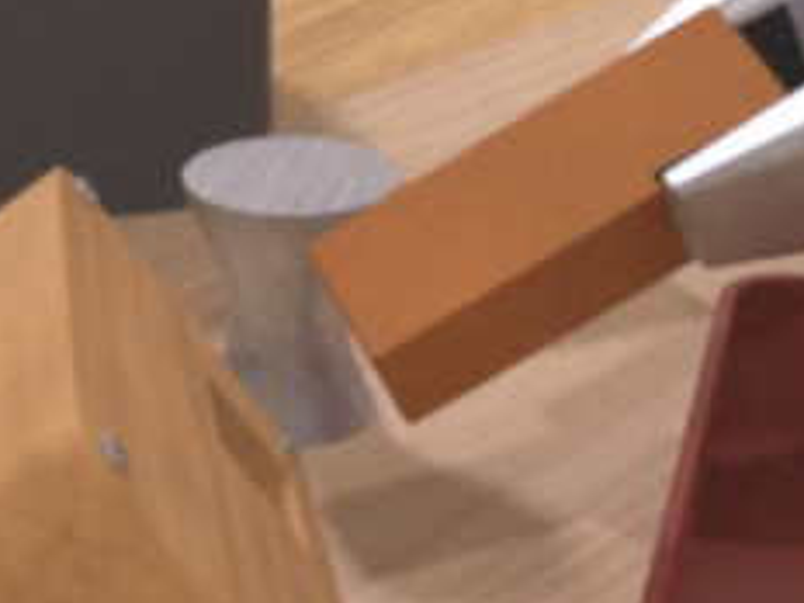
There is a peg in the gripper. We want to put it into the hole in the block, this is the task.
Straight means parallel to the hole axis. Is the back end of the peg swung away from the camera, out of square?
Yes

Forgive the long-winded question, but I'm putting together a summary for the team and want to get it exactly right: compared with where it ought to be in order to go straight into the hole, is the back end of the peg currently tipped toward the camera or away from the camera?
Away

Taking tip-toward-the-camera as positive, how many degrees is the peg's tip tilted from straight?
7 degrees

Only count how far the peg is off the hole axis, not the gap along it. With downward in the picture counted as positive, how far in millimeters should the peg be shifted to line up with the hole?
+6 mm

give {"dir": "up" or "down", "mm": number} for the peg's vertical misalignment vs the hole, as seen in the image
{"dir": "up", "mm": 6}

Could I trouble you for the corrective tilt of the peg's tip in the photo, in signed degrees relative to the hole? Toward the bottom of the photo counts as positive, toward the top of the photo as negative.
+3°
